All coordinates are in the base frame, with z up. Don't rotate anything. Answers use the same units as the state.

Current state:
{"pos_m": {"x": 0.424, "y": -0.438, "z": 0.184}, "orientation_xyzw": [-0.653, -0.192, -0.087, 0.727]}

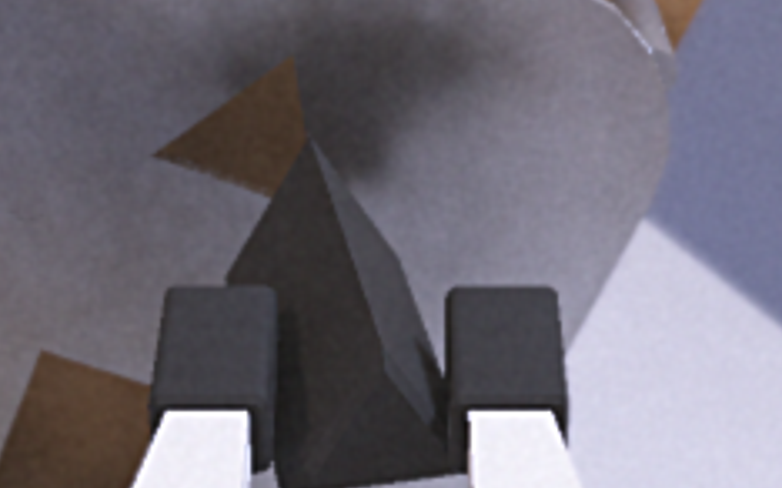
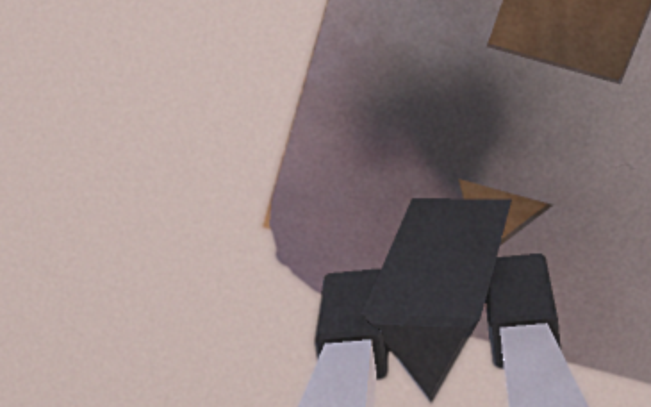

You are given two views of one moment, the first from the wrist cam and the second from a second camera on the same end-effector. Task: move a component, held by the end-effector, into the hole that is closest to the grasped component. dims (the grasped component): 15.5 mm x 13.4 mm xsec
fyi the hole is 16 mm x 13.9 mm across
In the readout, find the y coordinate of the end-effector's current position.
-0.438
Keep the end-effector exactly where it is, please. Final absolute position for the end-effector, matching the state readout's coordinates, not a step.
{"x": 0.424, "y": -0.438, "z": 0.184}
